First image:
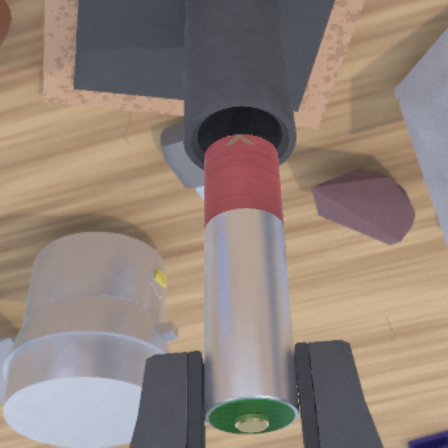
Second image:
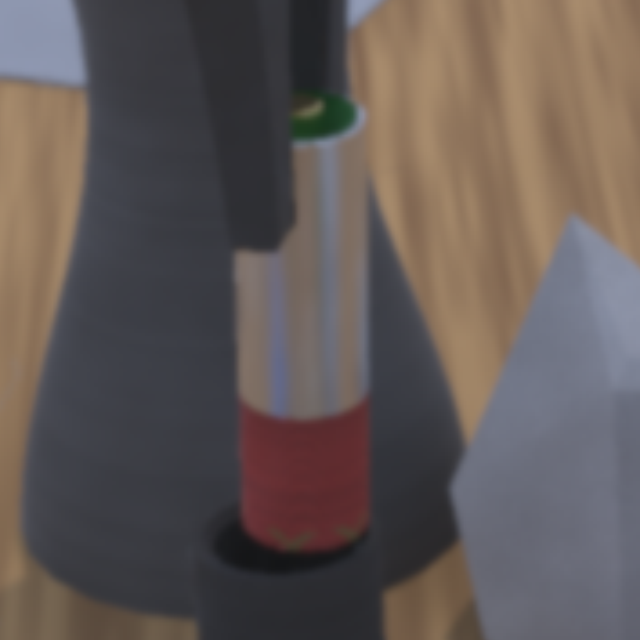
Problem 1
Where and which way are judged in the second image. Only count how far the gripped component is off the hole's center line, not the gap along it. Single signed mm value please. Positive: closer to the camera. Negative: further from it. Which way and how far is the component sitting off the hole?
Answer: 0.7

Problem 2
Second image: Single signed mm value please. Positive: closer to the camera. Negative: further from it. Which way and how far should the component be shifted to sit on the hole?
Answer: -0.7

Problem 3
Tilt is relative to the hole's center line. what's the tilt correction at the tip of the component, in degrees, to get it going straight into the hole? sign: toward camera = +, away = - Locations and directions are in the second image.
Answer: +2°

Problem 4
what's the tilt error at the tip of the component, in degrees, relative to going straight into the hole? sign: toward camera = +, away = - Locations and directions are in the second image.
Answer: -2°

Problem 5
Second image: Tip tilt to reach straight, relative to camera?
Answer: 2° toward the camera.

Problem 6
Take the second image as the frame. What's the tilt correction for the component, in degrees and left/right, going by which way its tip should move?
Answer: 2° right

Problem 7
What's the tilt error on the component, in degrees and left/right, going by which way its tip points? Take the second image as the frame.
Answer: 2° left

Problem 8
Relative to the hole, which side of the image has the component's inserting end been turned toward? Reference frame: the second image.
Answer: Left

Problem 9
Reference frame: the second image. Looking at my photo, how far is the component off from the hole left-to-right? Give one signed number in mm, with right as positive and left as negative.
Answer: +2.5 mm
